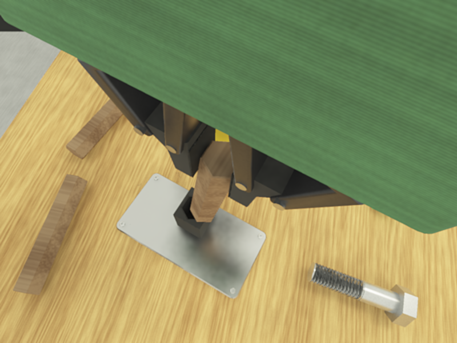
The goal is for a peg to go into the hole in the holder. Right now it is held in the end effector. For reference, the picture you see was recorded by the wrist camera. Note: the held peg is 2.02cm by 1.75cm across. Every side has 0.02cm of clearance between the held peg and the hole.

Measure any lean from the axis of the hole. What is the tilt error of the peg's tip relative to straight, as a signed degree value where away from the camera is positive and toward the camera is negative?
+4°
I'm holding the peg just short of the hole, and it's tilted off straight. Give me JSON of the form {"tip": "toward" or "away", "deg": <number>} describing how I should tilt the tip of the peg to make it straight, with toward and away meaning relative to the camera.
{"tip": "toward", "deg": 4}
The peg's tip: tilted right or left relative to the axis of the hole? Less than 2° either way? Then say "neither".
left
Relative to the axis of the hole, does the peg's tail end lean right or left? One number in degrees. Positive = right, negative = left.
+6
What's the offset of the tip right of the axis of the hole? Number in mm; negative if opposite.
+6.2
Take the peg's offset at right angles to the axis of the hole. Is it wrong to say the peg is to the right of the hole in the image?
No
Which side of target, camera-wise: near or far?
Near.
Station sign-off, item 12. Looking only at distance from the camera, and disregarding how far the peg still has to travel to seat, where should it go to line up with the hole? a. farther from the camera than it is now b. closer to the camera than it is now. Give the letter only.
a
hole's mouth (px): (195, 207)
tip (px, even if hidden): (204, 210)
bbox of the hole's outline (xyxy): [182, 196, 208, 218]
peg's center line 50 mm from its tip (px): (212, 189)
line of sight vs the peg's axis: 15°
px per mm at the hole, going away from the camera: 1.3
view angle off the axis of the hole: 18°
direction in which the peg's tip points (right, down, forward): [-0.17, 0.36, 0.92]
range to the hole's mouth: 22.4 cm
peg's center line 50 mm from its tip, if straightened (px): (202, 184)
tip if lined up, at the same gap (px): (194, 203)
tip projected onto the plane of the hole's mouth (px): (204, 213)
